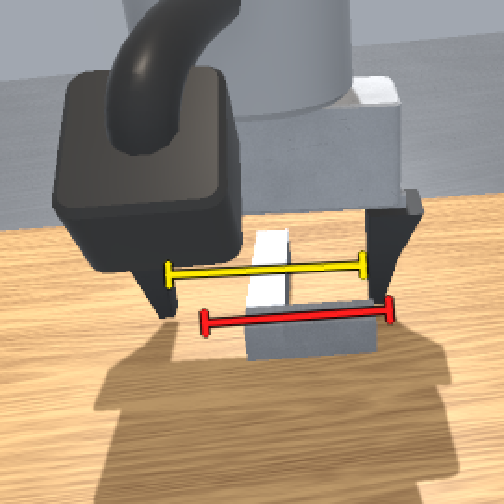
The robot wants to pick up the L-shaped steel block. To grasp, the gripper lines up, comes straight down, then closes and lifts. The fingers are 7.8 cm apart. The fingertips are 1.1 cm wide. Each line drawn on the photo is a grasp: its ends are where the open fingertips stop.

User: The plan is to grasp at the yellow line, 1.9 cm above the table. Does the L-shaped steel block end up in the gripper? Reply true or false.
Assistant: false
